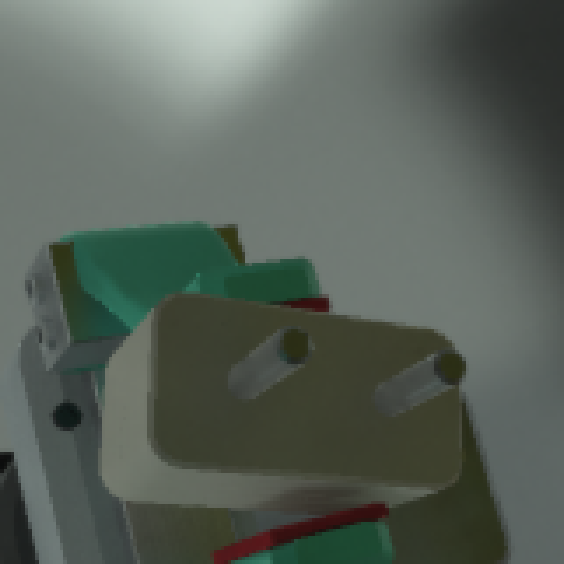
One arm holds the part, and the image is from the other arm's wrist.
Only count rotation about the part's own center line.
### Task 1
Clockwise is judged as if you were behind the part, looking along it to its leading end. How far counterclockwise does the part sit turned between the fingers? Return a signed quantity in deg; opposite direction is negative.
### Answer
17

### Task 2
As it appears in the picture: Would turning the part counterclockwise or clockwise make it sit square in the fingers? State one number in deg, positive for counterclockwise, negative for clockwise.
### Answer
17

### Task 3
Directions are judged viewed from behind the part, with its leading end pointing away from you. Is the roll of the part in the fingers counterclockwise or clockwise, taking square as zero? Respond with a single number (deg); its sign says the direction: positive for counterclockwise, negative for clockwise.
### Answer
17

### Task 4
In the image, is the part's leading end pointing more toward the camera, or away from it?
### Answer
toward
